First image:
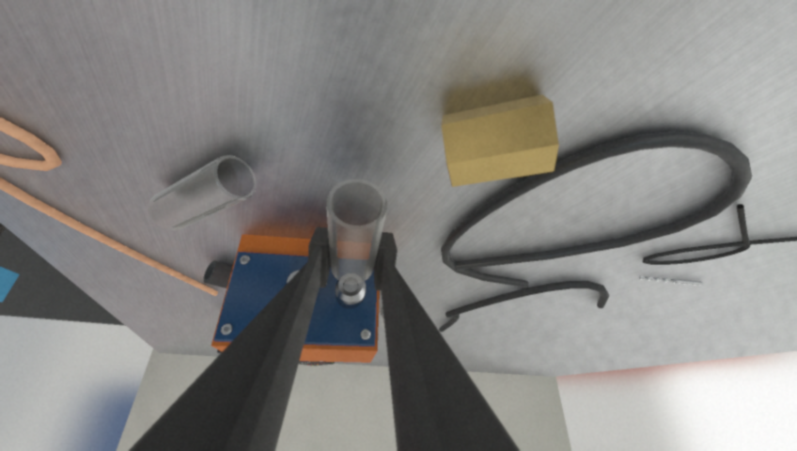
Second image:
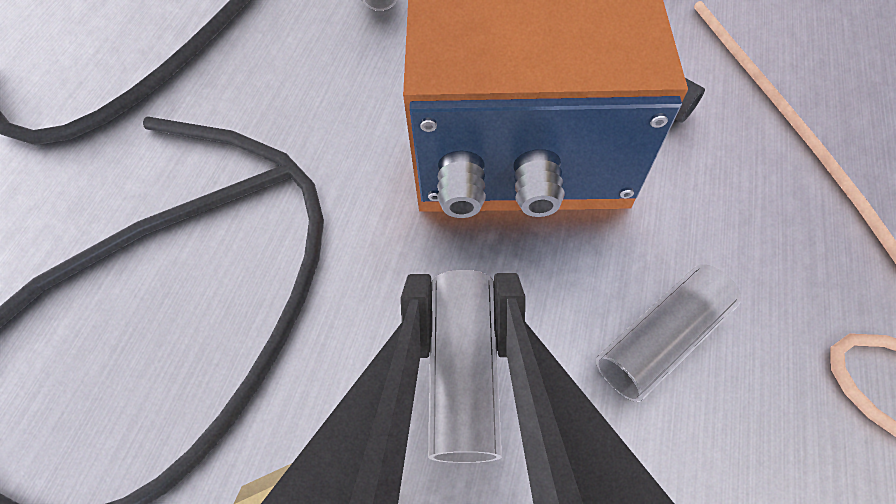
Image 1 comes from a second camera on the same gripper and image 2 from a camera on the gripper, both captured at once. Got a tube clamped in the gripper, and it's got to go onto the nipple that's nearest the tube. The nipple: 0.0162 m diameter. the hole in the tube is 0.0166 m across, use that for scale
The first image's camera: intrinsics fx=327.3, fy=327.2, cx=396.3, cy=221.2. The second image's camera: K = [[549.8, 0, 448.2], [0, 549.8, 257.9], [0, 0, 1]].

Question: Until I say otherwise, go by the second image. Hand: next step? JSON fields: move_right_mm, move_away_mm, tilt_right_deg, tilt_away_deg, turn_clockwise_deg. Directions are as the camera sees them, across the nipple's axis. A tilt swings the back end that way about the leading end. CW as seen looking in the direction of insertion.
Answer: {"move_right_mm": 0.0, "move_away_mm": 0.0, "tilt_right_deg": 0, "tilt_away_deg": 0, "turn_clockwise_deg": 0}
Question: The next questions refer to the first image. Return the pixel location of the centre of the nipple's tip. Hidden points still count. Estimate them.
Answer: (350, 284)
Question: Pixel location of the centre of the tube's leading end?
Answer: (352, 264)
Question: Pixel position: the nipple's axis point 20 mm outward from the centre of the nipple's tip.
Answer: (351, 270)
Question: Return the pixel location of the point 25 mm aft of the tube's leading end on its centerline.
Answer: (354, 239)
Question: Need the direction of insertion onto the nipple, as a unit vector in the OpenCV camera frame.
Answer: [-0.15, 0.50, 0.86]
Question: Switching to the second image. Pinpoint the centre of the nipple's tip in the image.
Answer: (461, 207)
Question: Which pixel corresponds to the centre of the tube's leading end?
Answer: (462, 283)
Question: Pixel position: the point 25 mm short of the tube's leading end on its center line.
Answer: (463, 362)
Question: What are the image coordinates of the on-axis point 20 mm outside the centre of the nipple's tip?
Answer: (462, 261)
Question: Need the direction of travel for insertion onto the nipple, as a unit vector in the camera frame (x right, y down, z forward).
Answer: [0.00, -0.88, 0.47]
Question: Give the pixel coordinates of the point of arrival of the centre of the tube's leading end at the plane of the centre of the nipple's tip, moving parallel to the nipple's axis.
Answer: (461, 207)
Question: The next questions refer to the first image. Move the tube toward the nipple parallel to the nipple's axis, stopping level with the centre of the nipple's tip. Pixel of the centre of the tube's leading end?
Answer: (350, 284)
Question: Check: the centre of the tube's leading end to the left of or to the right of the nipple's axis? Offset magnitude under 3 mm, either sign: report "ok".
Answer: ok
